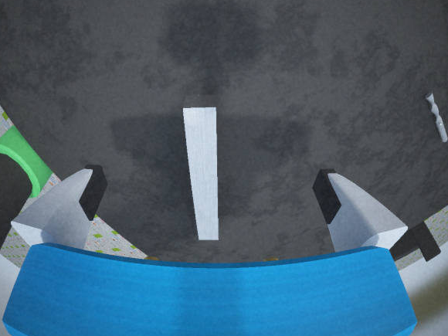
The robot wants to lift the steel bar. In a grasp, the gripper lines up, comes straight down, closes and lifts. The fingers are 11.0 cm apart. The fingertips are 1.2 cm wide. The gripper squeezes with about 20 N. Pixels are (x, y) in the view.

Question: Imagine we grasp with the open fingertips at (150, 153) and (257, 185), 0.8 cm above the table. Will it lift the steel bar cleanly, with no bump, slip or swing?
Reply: No.
